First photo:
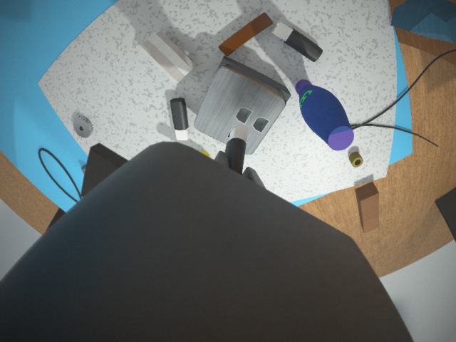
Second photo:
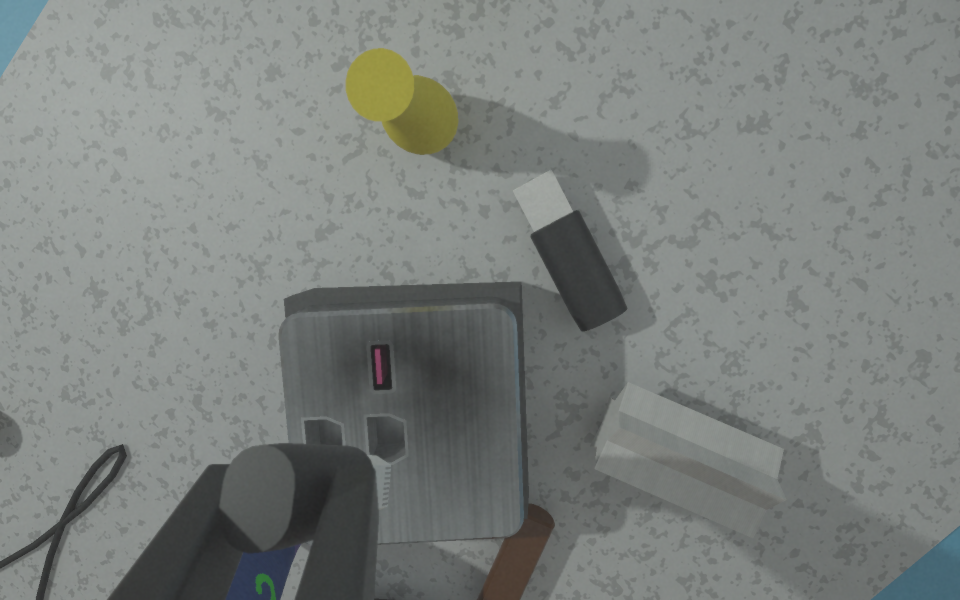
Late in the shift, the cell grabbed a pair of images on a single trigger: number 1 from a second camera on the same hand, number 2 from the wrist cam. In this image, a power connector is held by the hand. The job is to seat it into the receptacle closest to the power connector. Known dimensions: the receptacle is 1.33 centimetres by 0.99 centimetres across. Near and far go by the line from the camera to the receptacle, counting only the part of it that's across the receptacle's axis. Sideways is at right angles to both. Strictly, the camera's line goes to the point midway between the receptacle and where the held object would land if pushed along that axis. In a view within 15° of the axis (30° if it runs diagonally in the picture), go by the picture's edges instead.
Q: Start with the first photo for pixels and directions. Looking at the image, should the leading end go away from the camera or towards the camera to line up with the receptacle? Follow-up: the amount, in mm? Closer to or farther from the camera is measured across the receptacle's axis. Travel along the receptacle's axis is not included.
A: 0 mm

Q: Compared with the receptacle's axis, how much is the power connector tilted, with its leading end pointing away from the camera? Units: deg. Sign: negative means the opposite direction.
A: -25

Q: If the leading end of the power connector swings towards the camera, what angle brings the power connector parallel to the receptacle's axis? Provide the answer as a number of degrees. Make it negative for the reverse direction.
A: -25

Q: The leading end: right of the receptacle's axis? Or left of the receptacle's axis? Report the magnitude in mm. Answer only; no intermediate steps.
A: 0 mm

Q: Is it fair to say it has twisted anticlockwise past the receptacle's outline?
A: No
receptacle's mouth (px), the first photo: (243, 115)
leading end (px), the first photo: (239, 128)
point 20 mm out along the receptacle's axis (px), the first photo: (240, 124)
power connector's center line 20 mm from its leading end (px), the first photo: (235, 150)
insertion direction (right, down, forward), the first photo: [0.18, -0.61, 0.77]
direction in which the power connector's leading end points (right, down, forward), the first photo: [0.16, -0.89, 0.42]
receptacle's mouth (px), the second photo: (386, 439)
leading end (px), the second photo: (370, 484)
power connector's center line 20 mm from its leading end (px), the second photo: (332, 488)
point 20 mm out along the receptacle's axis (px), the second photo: (375, 470)
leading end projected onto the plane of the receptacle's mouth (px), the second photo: (386, 439)
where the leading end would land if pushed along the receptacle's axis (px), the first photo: (243, 115)
